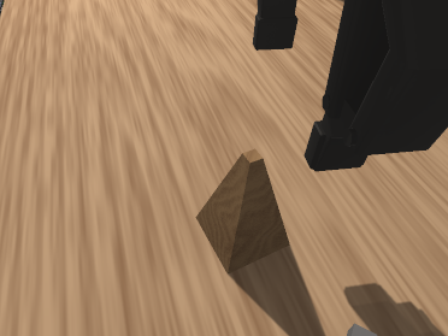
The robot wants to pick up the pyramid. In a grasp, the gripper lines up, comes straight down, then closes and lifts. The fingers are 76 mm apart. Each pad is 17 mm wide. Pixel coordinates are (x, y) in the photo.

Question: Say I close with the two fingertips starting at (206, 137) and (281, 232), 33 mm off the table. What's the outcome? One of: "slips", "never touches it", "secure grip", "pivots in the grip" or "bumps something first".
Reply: secure grip
